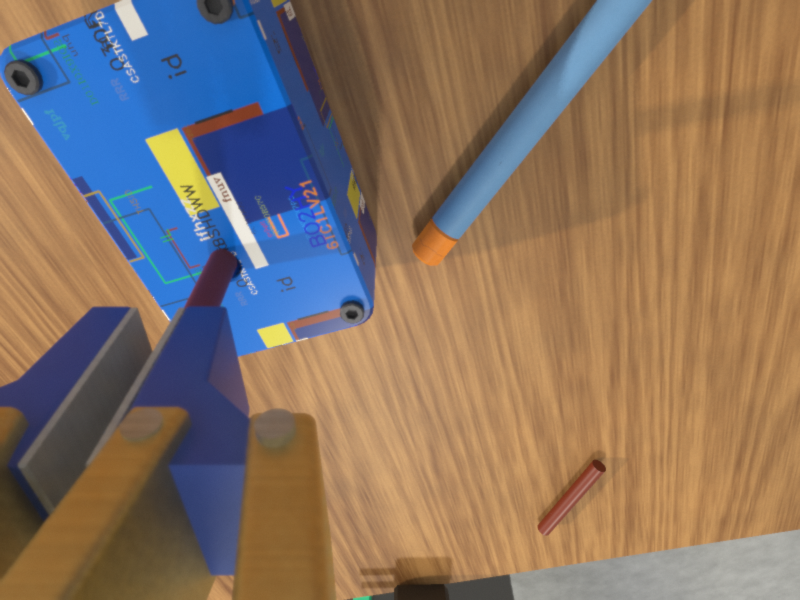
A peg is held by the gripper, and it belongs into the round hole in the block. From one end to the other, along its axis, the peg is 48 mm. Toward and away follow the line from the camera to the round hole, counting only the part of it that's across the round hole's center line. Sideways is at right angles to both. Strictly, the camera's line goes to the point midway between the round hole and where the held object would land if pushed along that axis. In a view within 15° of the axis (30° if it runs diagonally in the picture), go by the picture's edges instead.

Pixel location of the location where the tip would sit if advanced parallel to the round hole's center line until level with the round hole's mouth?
[223, 260]

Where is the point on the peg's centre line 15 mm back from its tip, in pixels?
[207, 295]

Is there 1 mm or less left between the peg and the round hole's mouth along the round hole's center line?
Yes

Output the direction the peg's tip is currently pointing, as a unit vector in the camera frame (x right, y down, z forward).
[-0.06, -0.55, 0.83]

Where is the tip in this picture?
[223, 261]

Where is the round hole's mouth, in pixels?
[226, 267]

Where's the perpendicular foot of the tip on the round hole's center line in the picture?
[226, 268]

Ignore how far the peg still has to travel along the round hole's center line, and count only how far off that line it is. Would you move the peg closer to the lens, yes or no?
No

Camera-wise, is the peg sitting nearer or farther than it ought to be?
nearer

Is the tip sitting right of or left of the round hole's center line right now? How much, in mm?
Left, 1.3 mm

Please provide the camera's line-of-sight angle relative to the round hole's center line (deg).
34.4°

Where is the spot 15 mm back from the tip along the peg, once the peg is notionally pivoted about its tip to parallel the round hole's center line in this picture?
[204, 296]

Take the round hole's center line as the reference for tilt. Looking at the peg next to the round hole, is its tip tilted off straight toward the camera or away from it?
Its tip is tilted off away from the camera.

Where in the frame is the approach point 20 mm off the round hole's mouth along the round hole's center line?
[201, 317]
